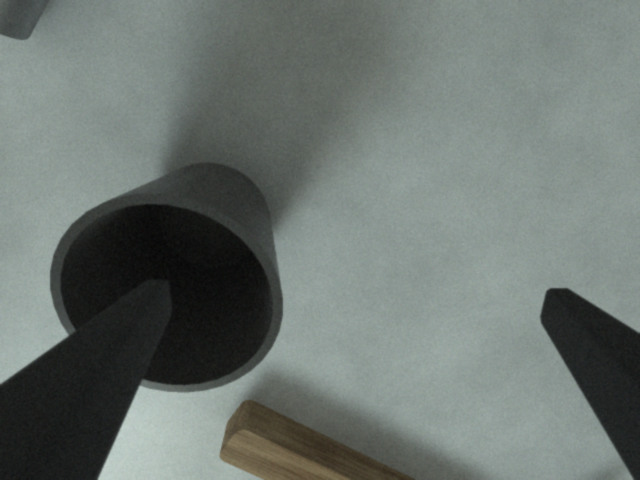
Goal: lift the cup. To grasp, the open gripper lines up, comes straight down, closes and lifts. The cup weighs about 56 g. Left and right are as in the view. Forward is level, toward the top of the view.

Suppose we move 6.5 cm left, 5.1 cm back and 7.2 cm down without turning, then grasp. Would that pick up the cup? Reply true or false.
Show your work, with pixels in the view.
Open fingertips: [85, 308] and [313, 312]
Their height above the table: 2.8 cm
Way in: clear.
The fingers overlap it by 4.6 cm from their tips.
They meet a corner or a slope.
That's too steep for friction to hold.
Answer: false
